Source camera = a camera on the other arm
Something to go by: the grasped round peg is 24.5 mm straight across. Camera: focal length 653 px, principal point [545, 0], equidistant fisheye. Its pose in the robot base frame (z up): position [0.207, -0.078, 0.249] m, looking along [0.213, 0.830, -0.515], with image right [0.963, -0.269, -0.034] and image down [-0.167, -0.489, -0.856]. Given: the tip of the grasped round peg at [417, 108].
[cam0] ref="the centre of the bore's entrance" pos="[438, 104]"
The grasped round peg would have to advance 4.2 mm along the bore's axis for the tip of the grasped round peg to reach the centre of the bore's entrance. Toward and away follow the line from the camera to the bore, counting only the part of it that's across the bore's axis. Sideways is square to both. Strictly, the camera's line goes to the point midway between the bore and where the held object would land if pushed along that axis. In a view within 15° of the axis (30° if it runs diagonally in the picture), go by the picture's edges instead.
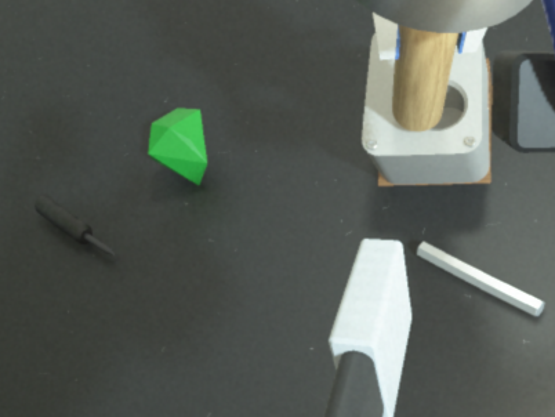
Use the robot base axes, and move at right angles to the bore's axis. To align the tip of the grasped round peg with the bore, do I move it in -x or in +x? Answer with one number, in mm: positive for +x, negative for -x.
+10.4
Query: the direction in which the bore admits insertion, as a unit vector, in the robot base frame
[0.08, 0.37, -0.93]
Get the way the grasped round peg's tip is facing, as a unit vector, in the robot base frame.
[-0.15, 0.41, -0.90]
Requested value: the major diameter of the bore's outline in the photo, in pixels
51 px
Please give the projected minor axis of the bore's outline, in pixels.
45 px
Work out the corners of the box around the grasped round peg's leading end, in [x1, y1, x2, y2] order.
[391, 86, 442, 131]
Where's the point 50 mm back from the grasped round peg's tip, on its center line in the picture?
[424, 53]
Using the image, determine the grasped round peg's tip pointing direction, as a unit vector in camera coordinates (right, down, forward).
[-0.22, 0.60, 0.77]
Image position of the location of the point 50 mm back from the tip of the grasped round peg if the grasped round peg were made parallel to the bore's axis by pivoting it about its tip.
[395, 53]
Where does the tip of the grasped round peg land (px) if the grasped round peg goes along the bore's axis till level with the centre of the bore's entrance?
[418, 112]
